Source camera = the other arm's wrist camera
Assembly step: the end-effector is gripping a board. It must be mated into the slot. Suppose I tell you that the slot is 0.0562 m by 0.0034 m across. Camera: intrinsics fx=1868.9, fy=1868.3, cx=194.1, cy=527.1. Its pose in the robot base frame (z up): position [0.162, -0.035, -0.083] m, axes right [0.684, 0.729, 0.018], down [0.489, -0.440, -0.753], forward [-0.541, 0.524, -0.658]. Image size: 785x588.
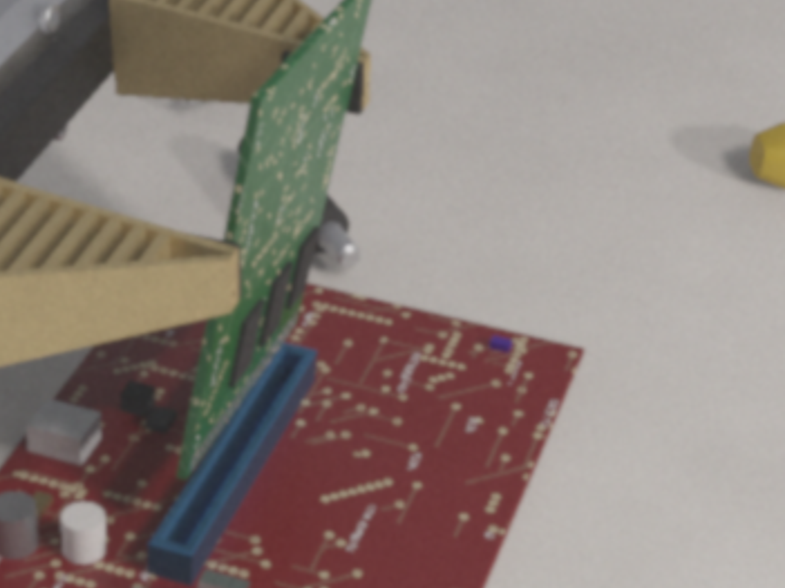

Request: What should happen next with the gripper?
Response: Swing the board's tail end 8 degrees left and 2 degrees towards the camera, pivoting on its bottom. Move the board 6 mm towards the camera. Then push it straight in.

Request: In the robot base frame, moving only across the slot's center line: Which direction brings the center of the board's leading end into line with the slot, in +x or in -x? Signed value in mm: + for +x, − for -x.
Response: 4

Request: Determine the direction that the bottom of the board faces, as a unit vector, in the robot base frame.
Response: [-0.08, -0.12, -0.99]

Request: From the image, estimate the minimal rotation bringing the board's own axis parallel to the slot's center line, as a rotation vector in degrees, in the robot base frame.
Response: [7, -4, 0]

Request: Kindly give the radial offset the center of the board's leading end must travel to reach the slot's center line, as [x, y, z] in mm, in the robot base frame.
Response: [3.8, -4.0, 0.0]
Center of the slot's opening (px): [238, 439]
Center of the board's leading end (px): [240, 395]
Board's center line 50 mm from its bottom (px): [297, 133]
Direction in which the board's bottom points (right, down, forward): [-0.16, 0.76, 0.63]
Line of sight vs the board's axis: 55 degrees
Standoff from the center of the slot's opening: 5 mm
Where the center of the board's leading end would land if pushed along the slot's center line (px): [239, 419]
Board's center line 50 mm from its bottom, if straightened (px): [251, 134]
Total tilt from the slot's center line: 8 degrees
